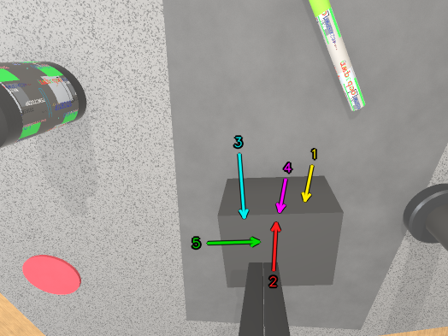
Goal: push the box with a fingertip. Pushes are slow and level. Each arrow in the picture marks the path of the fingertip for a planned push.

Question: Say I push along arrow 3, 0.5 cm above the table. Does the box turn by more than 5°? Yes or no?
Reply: Yes
